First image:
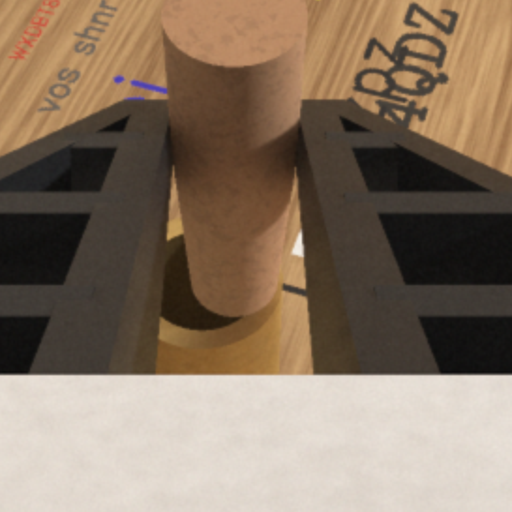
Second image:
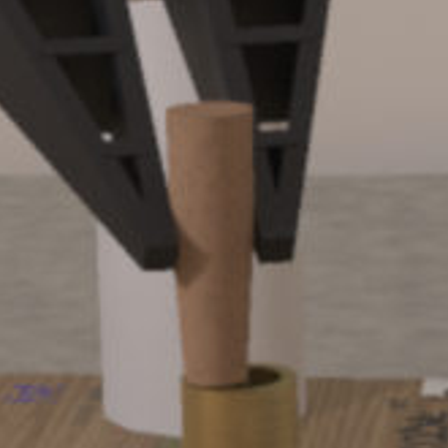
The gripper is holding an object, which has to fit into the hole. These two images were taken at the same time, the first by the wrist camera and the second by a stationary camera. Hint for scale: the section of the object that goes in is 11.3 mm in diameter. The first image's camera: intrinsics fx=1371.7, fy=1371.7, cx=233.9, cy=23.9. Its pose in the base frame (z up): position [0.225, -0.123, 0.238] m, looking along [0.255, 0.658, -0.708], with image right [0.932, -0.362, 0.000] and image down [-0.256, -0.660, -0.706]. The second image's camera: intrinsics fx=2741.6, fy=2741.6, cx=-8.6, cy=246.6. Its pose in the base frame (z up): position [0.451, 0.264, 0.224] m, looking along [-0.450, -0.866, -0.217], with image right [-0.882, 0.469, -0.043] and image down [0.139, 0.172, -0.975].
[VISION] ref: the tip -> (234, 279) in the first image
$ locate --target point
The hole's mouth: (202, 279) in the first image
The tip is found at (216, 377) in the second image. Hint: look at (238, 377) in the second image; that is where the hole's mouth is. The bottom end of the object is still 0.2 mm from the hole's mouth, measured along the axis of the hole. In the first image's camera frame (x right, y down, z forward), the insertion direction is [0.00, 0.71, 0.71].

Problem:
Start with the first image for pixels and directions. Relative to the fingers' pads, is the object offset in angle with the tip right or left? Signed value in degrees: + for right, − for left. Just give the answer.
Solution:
0
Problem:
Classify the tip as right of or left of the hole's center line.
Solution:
right
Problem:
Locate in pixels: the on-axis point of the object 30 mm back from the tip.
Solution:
(234, 78)
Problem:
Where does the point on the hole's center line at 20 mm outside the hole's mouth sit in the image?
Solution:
(199, 152)
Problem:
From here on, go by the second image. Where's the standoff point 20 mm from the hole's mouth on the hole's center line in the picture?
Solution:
(235, 236)
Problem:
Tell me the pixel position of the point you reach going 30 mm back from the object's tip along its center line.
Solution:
(210, 165)
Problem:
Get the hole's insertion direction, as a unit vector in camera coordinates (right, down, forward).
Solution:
[0.04, 0.98, 0.22]
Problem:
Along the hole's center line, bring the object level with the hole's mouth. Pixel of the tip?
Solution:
(216, 378)
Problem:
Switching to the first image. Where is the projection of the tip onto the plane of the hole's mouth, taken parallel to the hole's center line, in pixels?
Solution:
(234, 280)
